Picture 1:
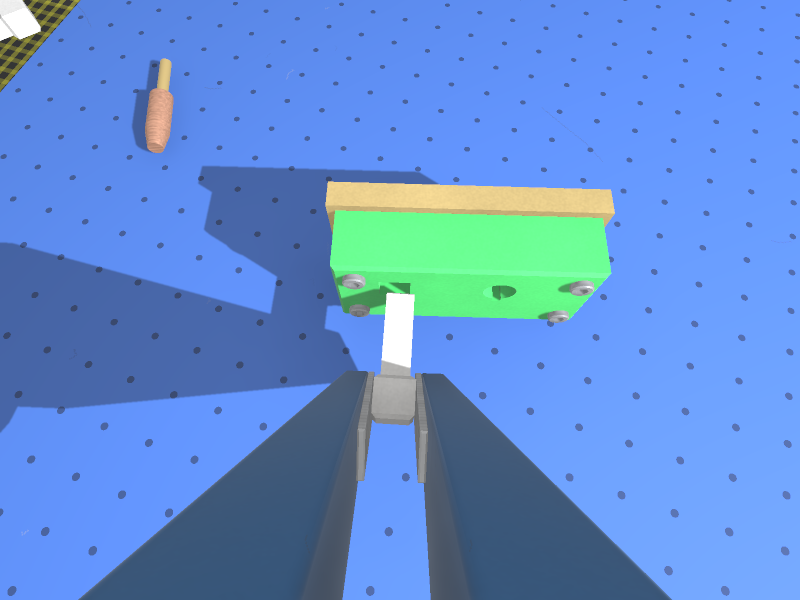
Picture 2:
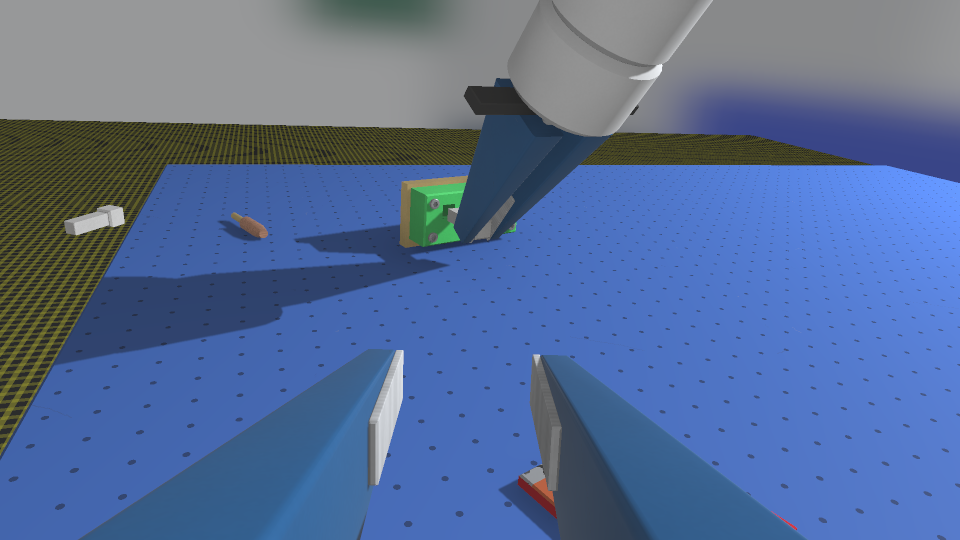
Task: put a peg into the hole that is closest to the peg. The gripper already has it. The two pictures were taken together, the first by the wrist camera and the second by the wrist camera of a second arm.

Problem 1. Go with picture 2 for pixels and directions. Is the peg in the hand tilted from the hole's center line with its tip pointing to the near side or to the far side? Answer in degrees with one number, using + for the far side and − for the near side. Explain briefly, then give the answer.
If it were straight, the peg would be seen about 38° from end-on
It's seen about 36° from end-on
Its tail end leans 38 - 36 = 2° to the near side, so its tip points to the far side
Final answer: 2
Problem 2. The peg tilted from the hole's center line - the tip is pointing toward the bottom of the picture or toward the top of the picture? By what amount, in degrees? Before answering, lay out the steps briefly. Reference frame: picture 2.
Tip at (452, 214)
30 mm back along its center line: (482, 229)
If it were straight, that would be at (483, 229)
The difference has a component of 0.8 px toward the bottom of the picture
At about 1.87 px/mm, that's 0.8 / 1.87 = 0.4 mm
Its tail end leans asin(0.4 / 30) = 1° that way, so its tip points toward the top of the picture
Final answer: up, 1 deg
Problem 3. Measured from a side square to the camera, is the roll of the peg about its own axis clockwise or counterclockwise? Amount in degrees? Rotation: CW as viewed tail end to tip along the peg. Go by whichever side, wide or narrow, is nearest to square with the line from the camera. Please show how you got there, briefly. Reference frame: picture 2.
Across its tip, its midline runs from (452, 220) to (453, 208)
Square to the camera, that would run from (449, 219) to (455, 208)
So it's rolled about 28° counterclockwise
Final answer: counterclockwise, 28 deg
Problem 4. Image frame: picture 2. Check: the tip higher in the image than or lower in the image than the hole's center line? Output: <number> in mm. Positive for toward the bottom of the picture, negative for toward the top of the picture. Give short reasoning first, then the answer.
Tip at (452, 214), hole at (448, 211)
Gap along the axis ≈ 2.0 mm
Pushed straight in, it lands at (450, 213)
Its miss has a component of 0.6 px toward the bottom of the picture
Scale that way ≈ 1.74 px/mm
Offset = 0.6 / 1.74 = 0.3 mm
Final answer: 0.3
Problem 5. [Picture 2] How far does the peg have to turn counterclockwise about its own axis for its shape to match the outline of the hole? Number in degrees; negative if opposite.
1
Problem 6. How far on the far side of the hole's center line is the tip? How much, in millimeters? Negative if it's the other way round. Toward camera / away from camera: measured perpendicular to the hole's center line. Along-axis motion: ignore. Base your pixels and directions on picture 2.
2.0
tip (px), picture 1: (400, 298)
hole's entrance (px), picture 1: (394, 289)
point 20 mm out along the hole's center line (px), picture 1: (391, 362)
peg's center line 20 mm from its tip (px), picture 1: (395, 372)
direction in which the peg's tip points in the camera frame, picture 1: [0.06, -0.92, 0.39]
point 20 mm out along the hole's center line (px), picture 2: (468, 221)
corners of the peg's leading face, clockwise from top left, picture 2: (447, 208), (458, 207), (457, 219), (447, 220)
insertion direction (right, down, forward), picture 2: [-0.58, -0.33, 0.74]
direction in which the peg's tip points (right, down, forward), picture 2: [-0.56, -0.33, 0.76]
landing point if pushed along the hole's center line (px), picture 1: (400, 291)
